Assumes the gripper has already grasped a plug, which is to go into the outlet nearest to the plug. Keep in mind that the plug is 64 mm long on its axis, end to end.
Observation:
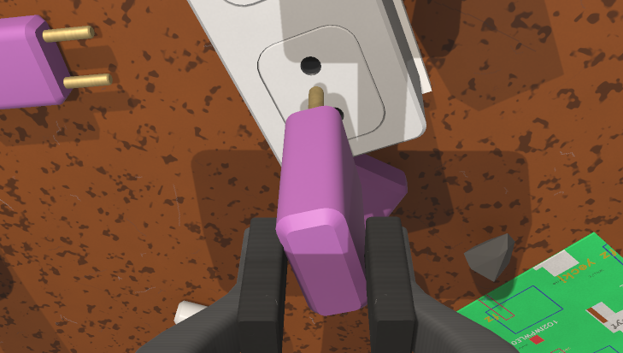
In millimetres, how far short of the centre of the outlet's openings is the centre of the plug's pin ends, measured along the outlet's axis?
12 mm
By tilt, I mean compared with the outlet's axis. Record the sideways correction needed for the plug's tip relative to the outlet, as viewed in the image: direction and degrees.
Right, 3°
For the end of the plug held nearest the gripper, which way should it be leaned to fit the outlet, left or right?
left
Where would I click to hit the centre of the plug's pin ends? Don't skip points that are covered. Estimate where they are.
x=324, y=119
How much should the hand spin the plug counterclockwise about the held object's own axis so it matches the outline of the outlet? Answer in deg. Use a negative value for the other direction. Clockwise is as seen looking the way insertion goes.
7
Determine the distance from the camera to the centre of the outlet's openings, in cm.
19.1 cm
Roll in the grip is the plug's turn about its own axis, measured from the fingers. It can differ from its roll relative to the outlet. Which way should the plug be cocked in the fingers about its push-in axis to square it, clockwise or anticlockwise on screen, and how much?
clockwise, 15°
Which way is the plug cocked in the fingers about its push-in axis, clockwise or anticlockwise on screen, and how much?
anticlockwise, 15°
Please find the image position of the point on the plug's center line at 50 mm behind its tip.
x=325, y=230
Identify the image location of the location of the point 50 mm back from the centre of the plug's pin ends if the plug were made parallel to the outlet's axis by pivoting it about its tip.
x=313, y=234
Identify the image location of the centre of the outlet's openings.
x=322, y=91
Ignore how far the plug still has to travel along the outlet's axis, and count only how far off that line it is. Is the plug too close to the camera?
No.
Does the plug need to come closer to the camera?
Yes.
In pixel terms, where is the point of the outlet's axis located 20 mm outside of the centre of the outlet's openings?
x=318, y=127
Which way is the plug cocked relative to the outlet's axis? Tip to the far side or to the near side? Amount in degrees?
Far side, 2 degrees
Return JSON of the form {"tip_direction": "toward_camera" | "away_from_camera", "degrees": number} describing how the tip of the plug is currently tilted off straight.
{"tip_direction": "away_from_camera", "degrees": 2}
